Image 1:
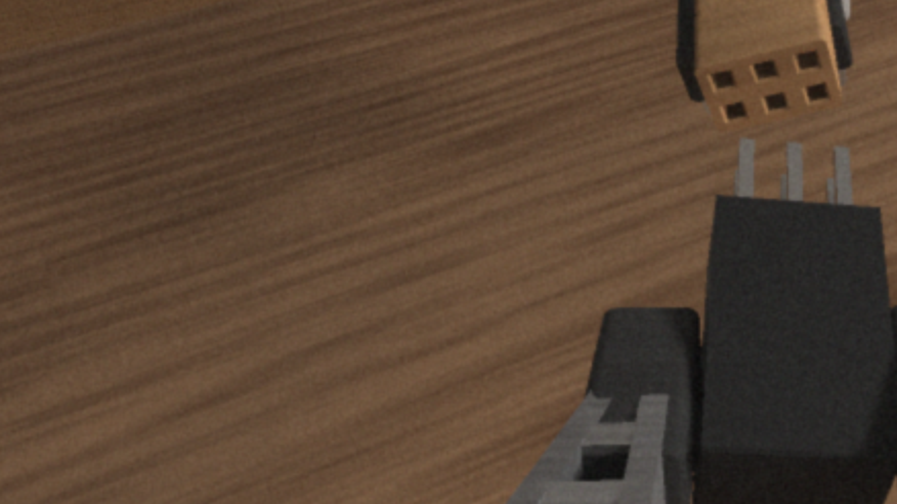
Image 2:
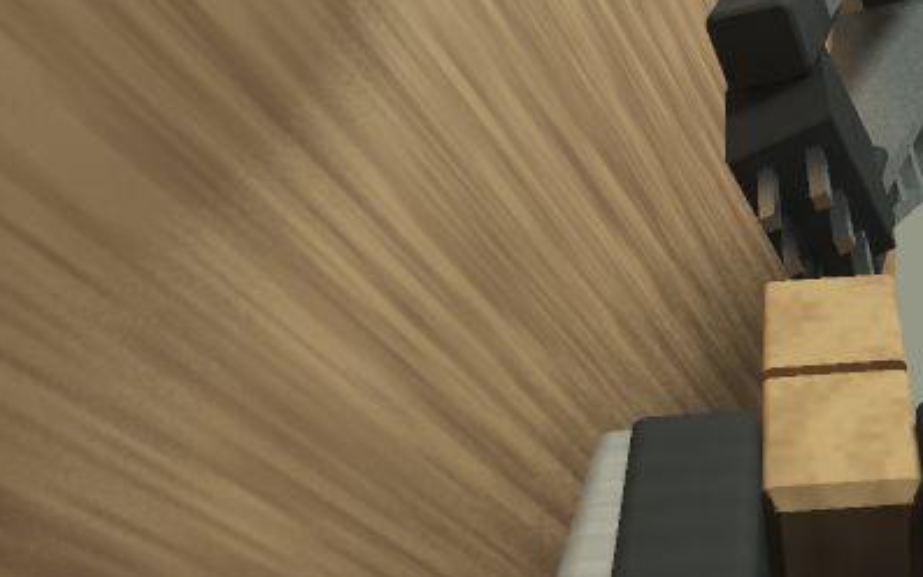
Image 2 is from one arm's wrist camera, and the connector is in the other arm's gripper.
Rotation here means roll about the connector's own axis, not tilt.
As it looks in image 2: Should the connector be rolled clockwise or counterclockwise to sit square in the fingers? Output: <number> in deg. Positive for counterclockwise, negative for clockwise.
-7
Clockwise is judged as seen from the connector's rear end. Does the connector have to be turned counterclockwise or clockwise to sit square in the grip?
Counterclockwise
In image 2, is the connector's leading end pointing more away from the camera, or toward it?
Toward
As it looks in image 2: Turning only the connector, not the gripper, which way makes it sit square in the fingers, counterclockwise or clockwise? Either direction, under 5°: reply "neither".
Clockwise
